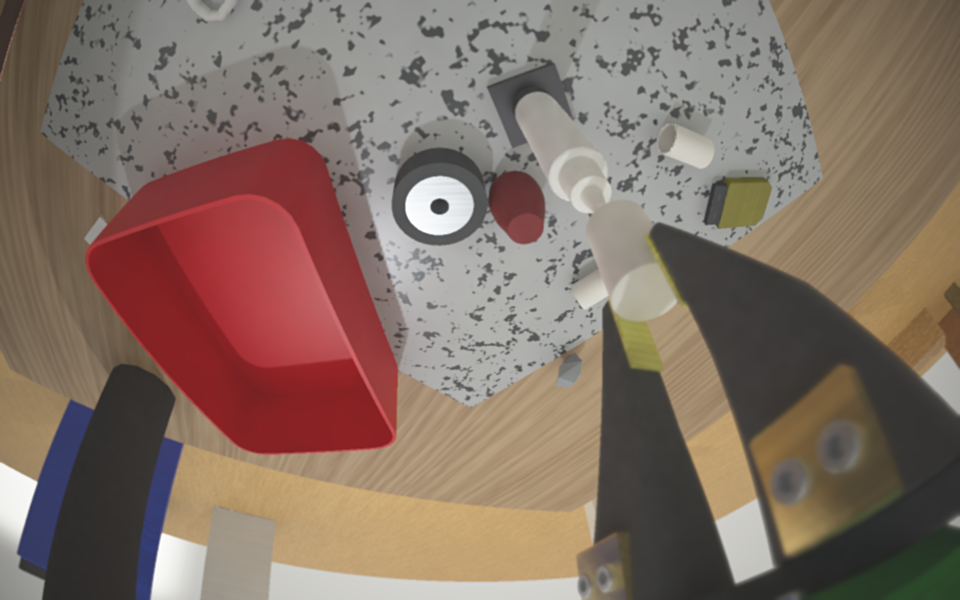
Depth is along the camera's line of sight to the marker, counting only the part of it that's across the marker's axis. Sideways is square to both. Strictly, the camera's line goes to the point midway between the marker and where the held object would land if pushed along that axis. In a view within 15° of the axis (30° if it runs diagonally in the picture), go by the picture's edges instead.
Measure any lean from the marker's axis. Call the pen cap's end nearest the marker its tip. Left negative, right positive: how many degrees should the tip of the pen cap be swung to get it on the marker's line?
-3°

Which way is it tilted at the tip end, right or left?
right

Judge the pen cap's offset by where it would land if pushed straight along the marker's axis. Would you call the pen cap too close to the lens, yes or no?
No

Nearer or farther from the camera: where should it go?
nearer

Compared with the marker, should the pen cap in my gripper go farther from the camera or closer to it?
It should go closer to the camera.

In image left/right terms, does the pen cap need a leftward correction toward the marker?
Yes

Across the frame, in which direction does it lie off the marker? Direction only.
right

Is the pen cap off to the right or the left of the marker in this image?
The right
